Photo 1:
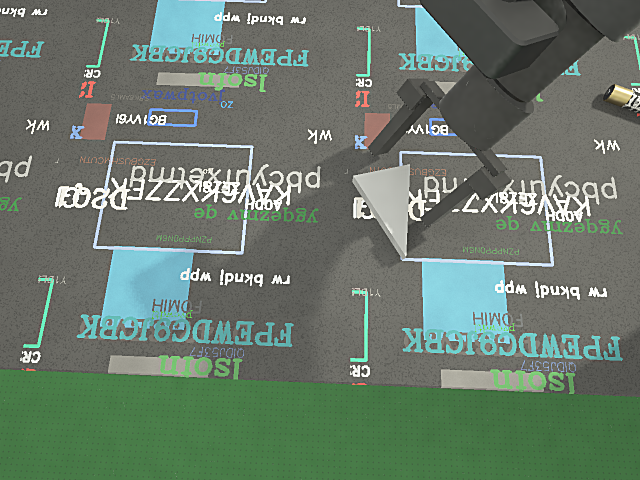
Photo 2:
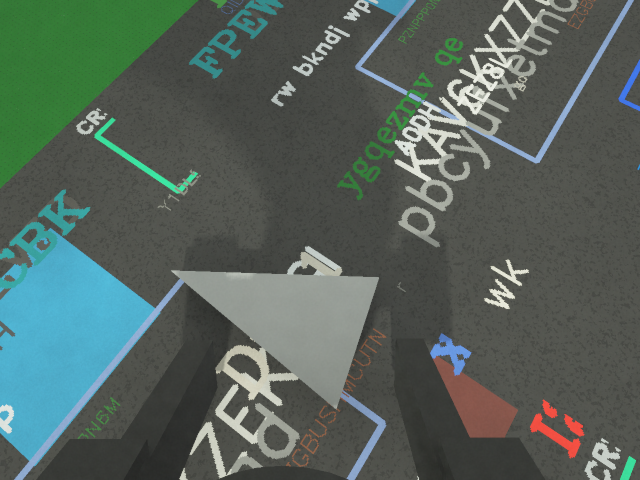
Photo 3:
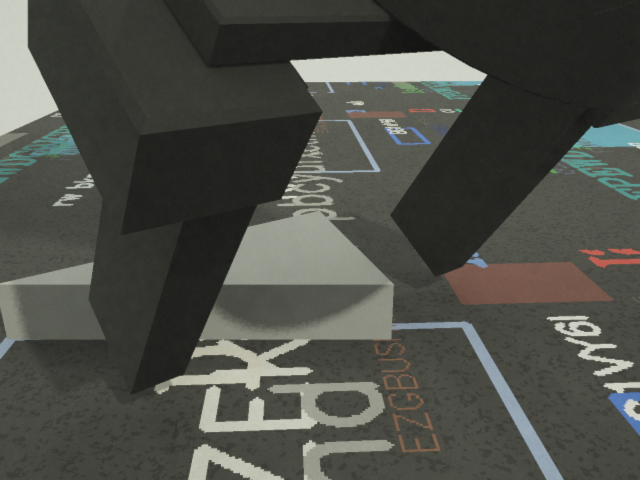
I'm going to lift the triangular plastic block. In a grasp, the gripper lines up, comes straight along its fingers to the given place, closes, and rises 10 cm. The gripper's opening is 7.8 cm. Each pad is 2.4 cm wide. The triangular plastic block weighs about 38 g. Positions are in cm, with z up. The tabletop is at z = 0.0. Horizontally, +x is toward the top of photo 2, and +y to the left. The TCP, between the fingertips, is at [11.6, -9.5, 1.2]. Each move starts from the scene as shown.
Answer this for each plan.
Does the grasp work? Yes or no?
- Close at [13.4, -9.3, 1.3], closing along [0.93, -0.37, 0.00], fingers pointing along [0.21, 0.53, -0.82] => Yes
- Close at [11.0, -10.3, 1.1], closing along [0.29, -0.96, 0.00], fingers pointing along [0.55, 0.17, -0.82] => No
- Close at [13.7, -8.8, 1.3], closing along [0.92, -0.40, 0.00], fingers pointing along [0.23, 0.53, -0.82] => Yes
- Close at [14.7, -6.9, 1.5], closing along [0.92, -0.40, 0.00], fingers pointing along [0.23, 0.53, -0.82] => Yes
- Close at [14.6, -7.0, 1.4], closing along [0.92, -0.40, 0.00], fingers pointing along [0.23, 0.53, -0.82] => Yes
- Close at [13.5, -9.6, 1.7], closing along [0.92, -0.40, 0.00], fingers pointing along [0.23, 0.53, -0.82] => Yes
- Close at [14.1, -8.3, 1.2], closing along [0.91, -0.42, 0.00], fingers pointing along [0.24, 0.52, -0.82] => Yes
